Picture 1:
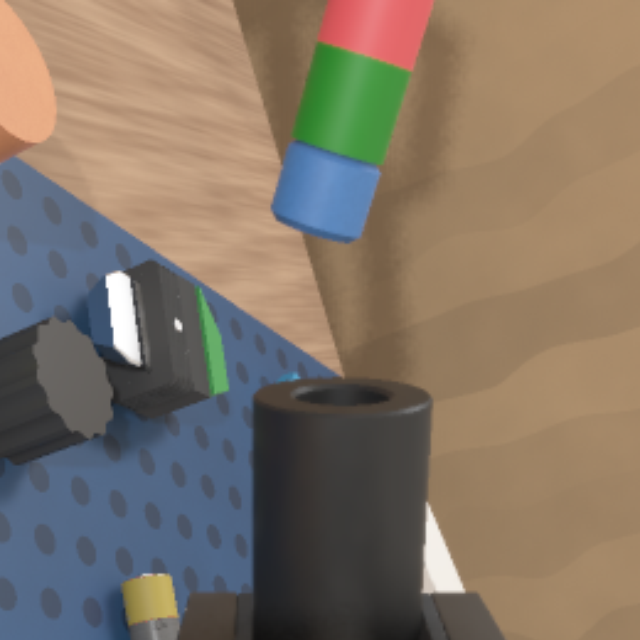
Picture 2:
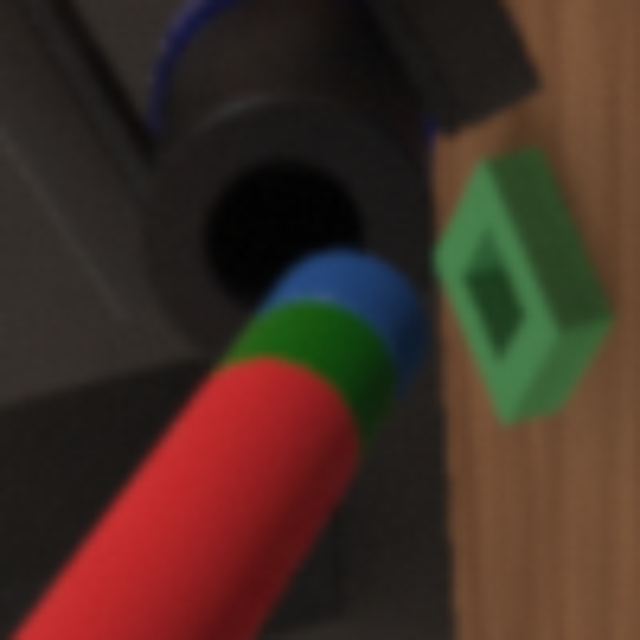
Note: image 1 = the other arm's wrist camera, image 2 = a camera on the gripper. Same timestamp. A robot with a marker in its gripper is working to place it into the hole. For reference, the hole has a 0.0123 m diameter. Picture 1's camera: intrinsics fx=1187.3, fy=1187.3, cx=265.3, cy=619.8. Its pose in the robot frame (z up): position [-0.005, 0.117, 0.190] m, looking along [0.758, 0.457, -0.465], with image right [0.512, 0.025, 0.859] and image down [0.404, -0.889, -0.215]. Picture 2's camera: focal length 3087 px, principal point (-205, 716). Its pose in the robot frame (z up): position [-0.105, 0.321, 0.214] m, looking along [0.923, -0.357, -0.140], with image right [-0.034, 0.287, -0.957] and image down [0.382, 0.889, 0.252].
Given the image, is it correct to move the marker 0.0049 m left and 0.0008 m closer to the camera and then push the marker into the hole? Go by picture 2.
Not yet. Swing the marker's back end 15° right and 6° closer to the camera, pivoting on its leading end. Then make that move, and push it straight in.

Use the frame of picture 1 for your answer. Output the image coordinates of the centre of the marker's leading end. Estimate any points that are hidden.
(313, 230)

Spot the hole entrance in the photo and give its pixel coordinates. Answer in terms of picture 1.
(342, 394)

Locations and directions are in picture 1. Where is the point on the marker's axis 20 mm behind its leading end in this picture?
(363, 59)

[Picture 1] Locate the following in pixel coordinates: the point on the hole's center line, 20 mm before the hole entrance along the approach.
(346, 230)

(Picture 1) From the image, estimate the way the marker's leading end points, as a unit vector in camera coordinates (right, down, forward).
[-0.28, 0.87, 0.41]

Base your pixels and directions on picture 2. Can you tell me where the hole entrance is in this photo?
(287, 240)

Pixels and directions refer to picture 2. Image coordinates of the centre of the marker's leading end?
(351, 323)

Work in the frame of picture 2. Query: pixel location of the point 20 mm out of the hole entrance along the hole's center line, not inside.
(283, 315)

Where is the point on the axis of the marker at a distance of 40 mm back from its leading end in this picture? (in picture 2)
(183, 569)

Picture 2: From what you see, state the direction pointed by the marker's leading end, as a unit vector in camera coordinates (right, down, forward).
[0.40, -0.48, 0.78]

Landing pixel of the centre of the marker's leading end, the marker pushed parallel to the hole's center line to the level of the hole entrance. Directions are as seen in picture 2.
(350, 248)

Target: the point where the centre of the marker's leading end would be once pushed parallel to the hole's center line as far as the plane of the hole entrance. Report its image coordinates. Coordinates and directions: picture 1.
(310, 389)
